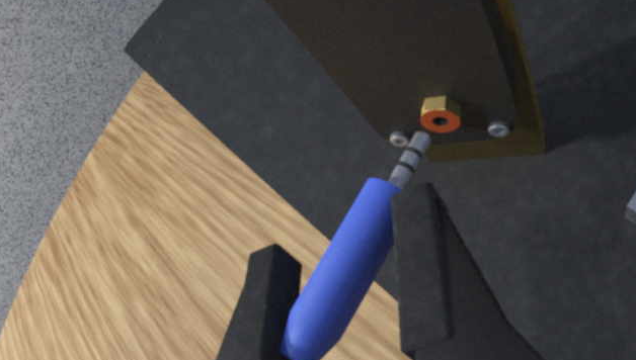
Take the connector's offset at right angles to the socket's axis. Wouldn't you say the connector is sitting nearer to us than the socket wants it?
Yes
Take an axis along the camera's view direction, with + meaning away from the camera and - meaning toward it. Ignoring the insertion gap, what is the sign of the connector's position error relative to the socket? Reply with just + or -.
-
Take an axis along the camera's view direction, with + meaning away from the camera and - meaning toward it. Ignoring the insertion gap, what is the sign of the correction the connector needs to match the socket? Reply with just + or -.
+
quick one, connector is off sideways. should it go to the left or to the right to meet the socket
to the right
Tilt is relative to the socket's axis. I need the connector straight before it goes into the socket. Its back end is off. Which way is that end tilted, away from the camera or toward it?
Away from the camera.
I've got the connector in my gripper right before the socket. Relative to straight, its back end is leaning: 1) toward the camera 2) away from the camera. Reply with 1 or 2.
2
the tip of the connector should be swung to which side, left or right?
left
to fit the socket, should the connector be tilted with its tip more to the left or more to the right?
left
